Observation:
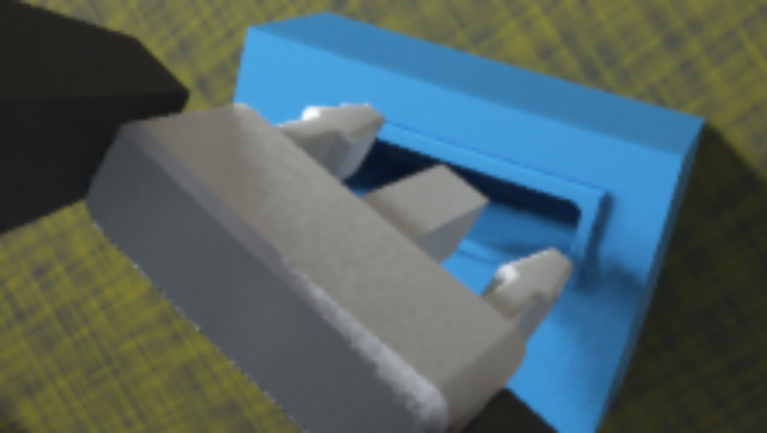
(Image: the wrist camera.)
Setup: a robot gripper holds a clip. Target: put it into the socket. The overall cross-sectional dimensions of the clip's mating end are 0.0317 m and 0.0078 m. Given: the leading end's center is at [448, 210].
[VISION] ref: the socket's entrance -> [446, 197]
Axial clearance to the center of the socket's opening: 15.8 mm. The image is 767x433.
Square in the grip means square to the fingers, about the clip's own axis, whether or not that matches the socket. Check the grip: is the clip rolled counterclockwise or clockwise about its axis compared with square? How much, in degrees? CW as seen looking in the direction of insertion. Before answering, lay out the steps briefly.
Across its leading end, its midline runs from [348, 130] to [554, 293]
Square in the fingers, that would run from [354, 120] to [547, 303]
So it's rolled about 5° counterclockwise
=> 5 degrees counterclockwise
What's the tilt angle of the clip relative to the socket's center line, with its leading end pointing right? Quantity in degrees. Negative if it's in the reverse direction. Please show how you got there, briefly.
Leading end at [448, 210]
30 mm back along its center line: [288, 285]
If it were straight, that would be at [318, 304]
The difference has a component of 30.8 px left
At about 11.34 px/mm, that's 30.8 / 11.34 = 2.7 mm
Its rear end leans asin(2.7 / 30) = 5° that way, so its leading end points right
=> +5
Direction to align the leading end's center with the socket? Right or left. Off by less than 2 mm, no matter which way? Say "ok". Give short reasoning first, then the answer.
Leading end at [448, 210], socket at [446, 197]
Gap along the axis ≈ 15.8 mm
Pushed straight in, it lands at [494, 175]
Its miss has a component of 47.0 px right
Scale that way ≈ 8.0 px/mm
Offset = 47.0 / 8.0 = 5.9 mm
=> left
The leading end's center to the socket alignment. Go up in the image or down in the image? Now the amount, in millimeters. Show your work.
Leading end at [448, 210], socket at [446, 197]
Gap along the axis ≈ 15.8 mm
Pushed straight in, it lands at [494, 175]
Its miss has a component of 26.4 px up in the image
Scale that way ≈ 8.06 px/mm
Offset = 26.4 / 8.06 = 3.3 mm
=> 3.3 mm down
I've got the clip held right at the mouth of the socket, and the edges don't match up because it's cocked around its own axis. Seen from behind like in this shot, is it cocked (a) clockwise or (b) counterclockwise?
a
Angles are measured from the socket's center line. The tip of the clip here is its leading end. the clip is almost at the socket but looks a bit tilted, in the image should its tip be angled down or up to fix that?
its tip should be angled up.
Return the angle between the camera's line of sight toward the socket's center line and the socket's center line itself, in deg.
25
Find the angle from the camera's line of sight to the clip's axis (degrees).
28
